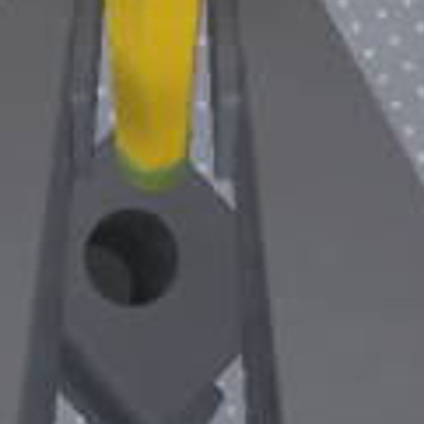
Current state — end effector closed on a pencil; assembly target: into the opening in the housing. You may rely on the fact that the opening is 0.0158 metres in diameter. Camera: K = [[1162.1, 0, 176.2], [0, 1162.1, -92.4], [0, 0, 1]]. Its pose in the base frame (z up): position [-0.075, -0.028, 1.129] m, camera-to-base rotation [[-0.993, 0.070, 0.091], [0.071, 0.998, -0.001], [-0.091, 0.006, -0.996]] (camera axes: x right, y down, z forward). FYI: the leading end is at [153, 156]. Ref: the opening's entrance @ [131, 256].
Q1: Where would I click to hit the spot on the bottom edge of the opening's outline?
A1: [131, 307]
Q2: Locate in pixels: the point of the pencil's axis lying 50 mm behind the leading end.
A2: [155, 35]
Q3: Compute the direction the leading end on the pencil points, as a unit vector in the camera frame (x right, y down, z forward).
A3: [-0.02, 0.47, 0.88]
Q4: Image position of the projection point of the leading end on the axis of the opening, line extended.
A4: [158, 236]
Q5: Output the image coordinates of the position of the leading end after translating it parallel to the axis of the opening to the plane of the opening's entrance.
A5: [127, 184]
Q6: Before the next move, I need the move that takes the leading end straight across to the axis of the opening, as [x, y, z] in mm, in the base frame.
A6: [-0.5, 10.9, 4.7]
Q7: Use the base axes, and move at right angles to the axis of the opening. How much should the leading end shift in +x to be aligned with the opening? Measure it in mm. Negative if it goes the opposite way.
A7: -0.5
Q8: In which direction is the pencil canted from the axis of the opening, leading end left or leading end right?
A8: Right
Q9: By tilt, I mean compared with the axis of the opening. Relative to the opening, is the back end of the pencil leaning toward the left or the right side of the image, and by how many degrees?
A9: Toward the left side, 11 degrees
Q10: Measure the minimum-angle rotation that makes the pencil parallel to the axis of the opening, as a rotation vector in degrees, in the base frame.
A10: [-4, -10, -6]
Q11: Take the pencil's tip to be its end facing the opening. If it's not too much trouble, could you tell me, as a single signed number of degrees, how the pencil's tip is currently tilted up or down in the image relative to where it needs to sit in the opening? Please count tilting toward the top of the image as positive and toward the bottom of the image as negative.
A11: -3°
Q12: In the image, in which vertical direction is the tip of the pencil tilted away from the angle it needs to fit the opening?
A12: Down
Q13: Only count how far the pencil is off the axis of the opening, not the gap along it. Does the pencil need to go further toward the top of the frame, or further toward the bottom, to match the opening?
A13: Further toward the bottom
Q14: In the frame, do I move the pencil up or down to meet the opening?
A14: down
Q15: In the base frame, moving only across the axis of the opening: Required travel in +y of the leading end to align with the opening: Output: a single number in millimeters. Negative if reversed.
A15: 10.9
